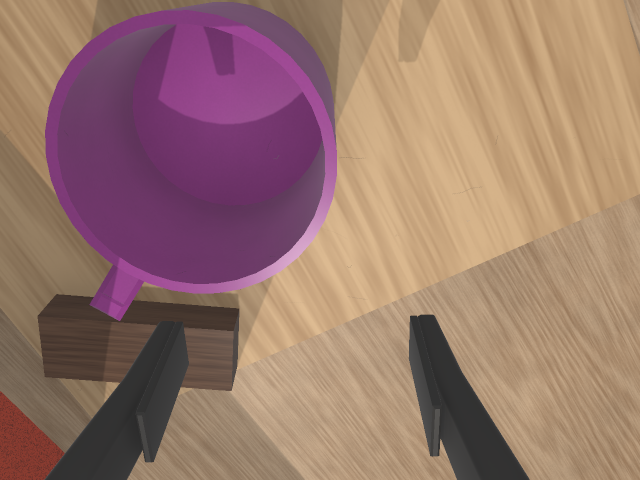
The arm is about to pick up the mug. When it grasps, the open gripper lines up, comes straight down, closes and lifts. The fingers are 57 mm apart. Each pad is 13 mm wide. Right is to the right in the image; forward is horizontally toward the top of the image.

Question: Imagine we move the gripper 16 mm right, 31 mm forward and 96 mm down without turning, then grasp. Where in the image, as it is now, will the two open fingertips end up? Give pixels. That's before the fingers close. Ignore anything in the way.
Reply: [273, 135] and [422, 130]

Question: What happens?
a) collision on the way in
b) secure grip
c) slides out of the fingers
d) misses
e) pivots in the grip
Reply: b

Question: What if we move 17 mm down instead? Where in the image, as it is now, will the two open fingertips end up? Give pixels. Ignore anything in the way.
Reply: [199, 309] and [401, 304]

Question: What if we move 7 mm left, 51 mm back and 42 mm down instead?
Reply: [205, 398] and [366, 394]

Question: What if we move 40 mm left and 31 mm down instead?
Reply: [78, 285] and [265, 280]

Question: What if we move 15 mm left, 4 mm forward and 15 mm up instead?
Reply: [104, 364] and [351, 358]
